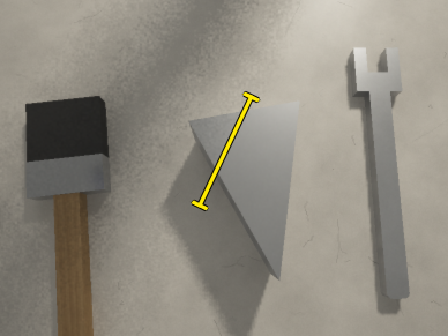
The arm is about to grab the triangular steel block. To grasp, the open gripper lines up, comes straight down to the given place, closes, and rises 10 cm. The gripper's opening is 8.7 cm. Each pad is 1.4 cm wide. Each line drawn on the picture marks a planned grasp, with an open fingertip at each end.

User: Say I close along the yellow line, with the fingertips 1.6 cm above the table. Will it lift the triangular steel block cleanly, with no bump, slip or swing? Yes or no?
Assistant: No
